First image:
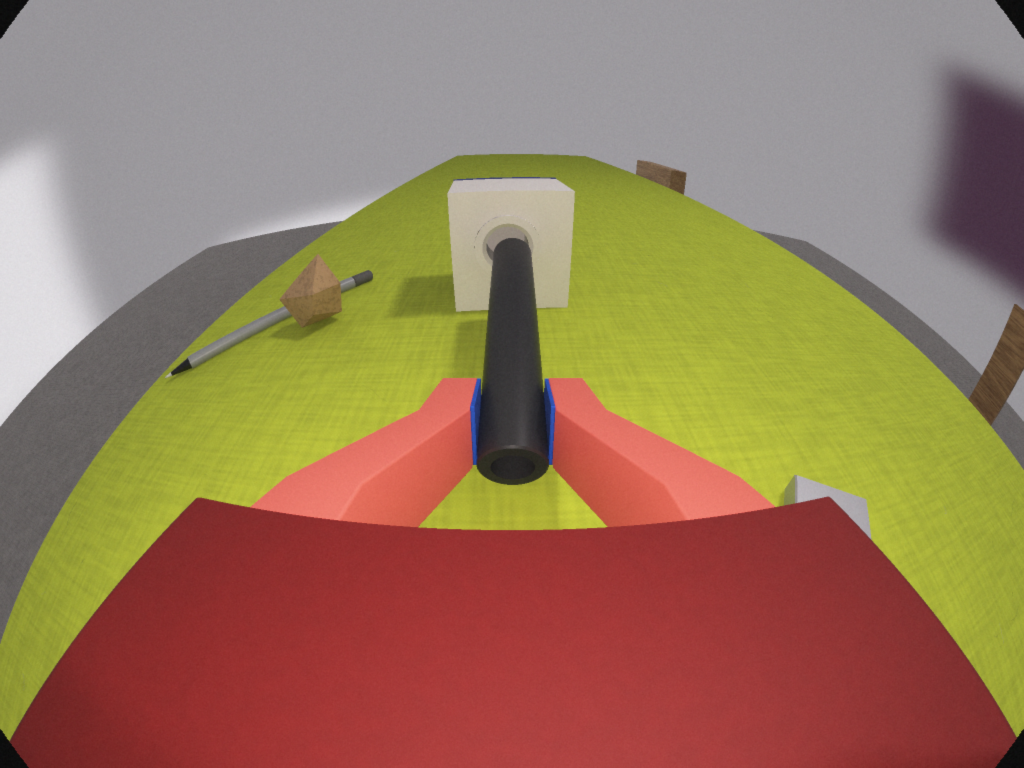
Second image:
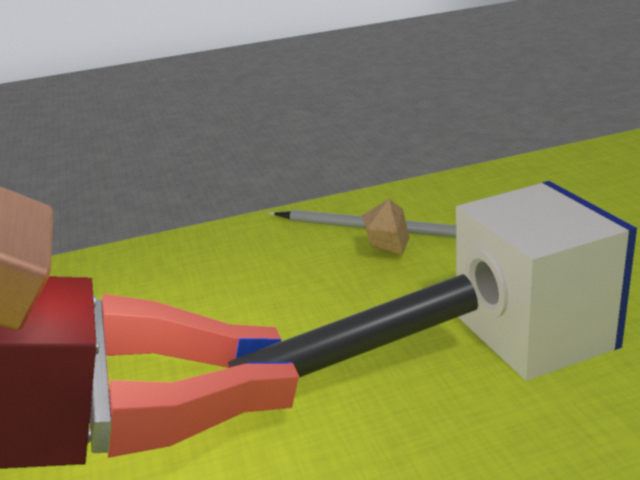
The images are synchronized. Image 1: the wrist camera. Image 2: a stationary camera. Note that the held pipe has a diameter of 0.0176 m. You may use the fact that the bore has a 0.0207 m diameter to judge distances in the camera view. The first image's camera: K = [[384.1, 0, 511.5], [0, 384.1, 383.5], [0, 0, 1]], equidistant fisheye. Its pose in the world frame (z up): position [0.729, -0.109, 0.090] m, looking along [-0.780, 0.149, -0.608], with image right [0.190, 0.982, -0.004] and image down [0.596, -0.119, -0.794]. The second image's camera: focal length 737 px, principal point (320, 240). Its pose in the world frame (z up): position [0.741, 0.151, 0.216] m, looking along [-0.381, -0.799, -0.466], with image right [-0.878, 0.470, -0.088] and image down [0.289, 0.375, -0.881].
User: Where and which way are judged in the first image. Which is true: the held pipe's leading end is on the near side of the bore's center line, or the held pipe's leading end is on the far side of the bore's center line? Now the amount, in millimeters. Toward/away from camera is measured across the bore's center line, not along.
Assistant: Far side, 1 mm
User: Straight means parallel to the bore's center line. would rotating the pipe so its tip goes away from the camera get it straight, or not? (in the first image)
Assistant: yes
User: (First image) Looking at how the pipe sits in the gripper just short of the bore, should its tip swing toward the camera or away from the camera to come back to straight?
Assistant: Its tip should swing 7° away from the camera.
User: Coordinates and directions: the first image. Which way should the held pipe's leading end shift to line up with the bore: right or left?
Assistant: Left
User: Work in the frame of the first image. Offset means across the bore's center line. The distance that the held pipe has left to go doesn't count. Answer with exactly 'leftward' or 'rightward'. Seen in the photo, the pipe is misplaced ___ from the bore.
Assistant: rightward
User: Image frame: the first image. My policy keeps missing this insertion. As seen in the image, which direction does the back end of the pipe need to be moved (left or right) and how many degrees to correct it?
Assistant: Right, 6 degrees
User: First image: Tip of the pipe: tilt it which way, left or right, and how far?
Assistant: 6° to the left
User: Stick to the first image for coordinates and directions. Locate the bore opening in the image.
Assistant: (507, 248)
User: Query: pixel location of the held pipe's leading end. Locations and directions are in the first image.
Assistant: (512, 255)
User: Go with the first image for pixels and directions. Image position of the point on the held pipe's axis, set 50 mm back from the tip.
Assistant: (512, 316)
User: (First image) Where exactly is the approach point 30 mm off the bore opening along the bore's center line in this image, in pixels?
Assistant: (513, 269)
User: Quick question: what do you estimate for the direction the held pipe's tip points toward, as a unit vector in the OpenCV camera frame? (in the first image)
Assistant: [0.00, -0.71, 0.71]
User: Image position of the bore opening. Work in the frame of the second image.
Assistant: (483, 284)
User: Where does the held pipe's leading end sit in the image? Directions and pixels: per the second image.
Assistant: (468, 292)
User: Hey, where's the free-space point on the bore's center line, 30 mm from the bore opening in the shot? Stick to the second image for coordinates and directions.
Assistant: (425, 301)
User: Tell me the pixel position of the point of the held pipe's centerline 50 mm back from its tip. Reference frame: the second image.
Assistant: (367, 330)
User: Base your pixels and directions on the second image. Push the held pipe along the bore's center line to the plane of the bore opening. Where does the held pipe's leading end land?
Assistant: (485, 287)
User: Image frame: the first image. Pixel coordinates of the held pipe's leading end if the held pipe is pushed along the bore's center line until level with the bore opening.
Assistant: (510, 249)
